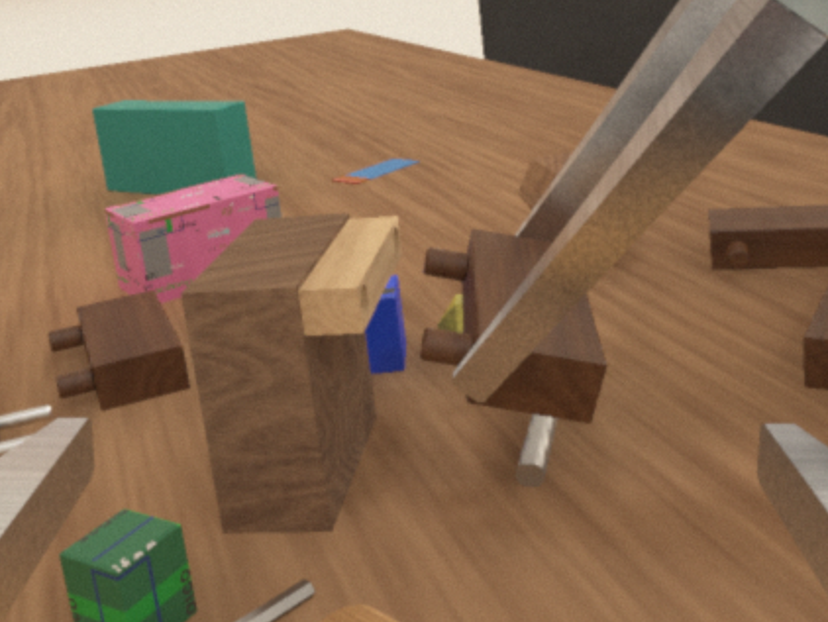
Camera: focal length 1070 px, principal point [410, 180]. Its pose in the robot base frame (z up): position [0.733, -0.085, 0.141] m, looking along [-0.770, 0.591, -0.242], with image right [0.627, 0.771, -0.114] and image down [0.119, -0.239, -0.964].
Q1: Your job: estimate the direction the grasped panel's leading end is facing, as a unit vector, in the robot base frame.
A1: [-0.61, -0.74, 0.29]
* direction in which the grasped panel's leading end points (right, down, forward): [-0.98, -0.17, -0.04]
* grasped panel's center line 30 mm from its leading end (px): [542, 319]
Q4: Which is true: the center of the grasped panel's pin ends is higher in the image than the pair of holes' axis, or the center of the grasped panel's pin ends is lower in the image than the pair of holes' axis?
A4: lower
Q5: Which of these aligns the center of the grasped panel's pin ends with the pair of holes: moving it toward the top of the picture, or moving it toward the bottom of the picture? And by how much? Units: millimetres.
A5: up, 7.9 mm
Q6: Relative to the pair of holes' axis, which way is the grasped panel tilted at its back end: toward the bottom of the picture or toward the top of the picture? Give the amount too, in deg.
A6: down, 13.0°
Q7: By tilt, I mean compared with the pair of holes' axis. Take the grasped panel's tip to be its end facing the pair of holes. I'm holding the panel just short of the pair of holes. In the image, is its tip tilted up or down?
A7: Up
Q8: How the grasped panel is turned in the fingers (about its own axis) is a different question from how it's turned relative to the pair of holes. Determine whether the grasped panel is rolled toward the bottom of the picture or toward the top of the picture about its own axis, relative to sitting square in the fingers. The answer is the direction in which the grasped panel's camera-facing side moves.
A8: down
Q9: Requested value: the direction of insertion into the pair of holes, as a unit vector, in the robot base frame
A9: [-0.74, -0.67, 0.00]
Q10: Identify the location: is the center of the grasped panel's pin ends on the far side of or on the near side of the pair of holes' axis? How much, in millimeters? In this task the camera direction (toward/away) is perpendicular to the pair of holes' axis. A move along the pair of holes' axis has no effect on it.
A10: Can't tell exactly from this view: somewhere between 6.0 mm to the near side and 5.0 mm to the far side. A closer look or another angle would help.
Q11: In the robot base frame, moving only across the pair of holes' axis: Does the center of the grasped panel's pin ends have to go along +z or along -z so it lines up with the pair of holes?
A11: +z
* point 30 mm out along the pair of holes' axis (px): [500, 262]
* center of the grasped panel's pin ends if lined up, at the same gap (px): [423, 266]
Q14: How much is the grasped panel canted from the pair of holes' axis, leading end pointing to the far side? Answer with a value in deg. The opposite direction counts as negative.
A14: -13.5
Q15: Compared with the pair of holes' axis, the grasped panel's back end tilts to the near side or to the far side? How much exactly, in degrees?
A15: far side, 13.5°
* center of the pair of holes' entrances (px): [382, 269]
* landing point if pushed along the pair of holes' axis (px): [381, 300]
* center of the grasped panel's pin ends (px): [423, 298]
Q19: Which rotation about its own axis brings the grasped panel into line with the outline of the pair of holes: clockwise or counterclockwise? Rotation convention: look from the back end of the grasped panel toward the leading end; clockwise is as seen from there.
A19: clockwise
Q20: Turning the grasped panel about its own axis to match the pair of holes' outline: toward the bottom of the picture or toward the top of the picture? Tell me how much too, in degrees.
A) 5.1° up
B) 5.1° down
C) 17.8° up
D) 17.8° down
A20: A
